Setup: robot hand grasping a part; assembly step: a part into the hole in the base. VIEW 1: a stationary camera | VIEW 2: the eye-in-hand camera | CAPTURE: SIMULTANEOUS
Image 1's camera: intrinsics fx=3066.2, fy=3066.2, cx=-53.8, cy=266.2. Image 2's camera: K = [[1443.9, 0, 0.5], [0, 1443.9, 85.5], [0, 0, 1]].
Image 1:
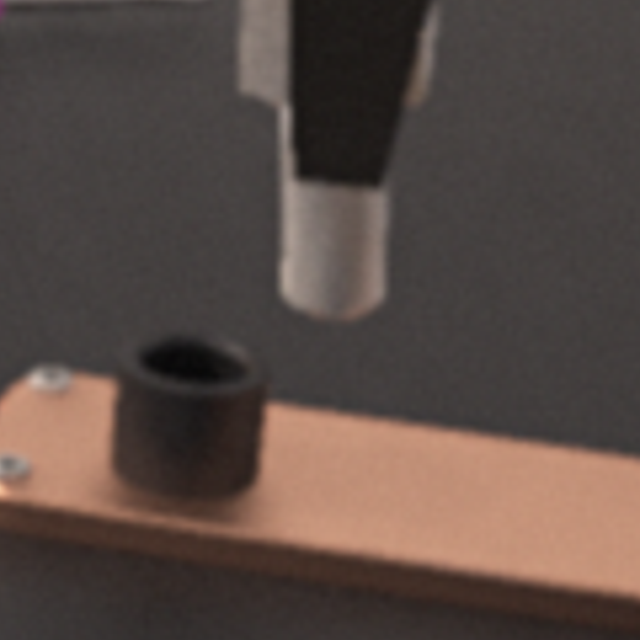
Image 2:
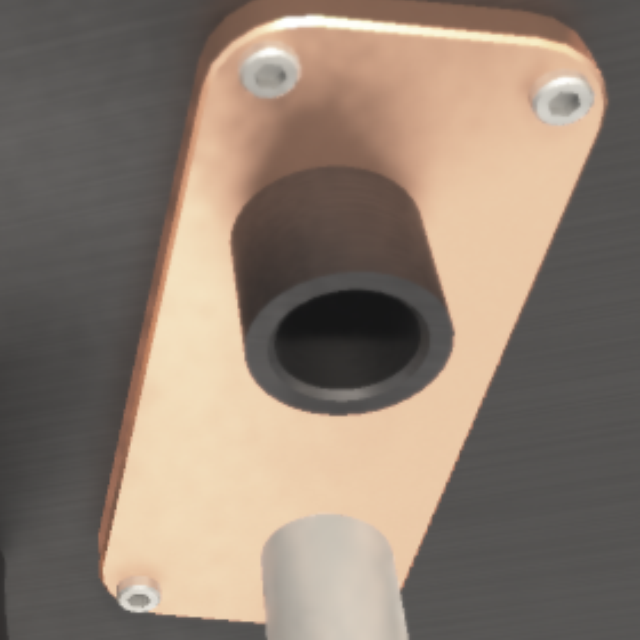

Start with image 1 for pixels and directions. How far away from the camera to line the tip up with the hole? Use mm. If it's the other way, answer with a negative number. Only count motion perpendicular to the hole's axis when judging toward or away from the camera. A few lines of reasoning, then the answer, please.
Image 1: tip at [333, 300], hole at [194, 360]
Image 2: tip at [325, 550], hole at [348, 346]
Let g be the gap along the axis, d the offset away from image 1's camera, and s the offset to the right in image 1
s ≈ 16.2 mm
In image 1 it looks 9.0 mm out along the axis: 0.91 g + 0.41 d - 0.01 s = 9.0
In image 2 it looks -5.9 mm across the axis (right is positive): 0.96 d - 0.28 s = -5.9
Solving: g = 10.7 mm, d = -1.4 mm
=> 1.4
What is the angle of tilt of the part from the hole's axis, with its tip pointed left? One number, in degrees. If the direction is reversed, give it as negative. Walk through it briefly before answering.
Tip at [333, 300]
10 mm back along its center line: [334, 226]
If it were straight, that would be at [342, 225]
The difference has a component of 7.5 px left
At about 8.31 px/mm, that's 7.5 / 8.31 = 0.9 mm
Its tail end leans asin(0.9 / 10) = 5° that way, so its tip points right
=> -5
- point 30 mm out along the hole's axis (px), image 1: [217, 135]
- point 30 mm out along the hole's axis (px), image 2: [409, 637]
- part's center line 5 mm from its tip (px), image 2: [331, 593]
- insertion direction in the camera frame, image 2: [0.04, -0.60, 0.80]
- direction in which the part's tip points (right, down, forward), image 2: [0.09, -0.52, 0.85]
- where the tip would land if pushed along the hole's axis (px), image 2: [310, 458]
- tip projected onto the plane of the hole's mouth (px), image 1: [324, 379]
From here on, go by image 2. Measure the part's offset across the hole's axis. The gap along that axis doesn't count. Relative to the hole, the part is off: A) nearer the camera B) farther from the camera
B
